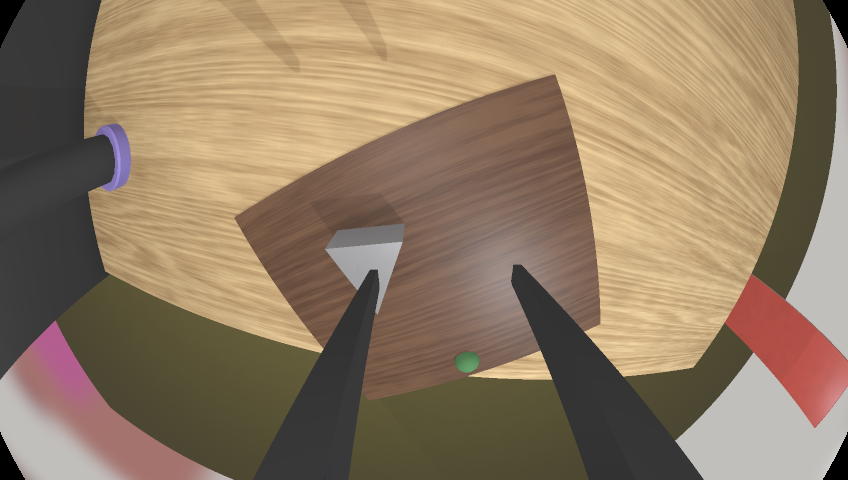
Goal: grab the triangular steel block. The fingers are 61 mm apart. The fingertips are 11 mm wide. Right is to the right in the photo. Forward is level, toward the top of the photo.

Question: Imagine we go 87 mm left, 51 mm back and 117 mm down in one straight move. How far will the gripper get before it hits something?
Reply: About 129 mm
